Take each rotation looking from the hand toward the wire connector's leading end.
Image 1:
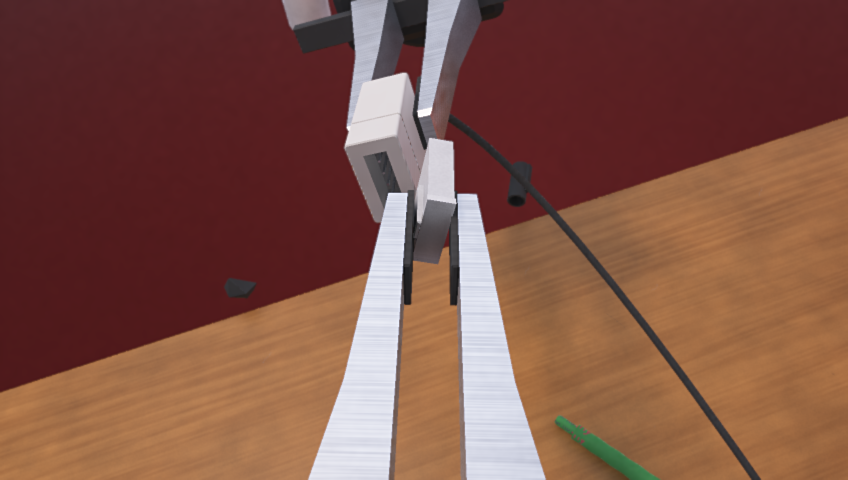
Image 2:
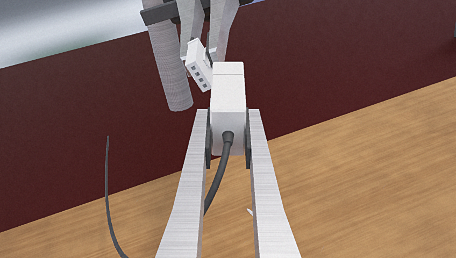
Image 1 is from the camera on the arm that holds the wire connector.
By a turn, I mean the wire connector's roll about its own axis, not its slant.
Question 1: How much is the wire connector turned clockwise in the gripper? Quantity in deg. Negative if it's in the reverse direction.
11

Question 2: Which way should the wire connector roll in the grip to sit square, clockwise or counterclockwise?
Counterclockwise
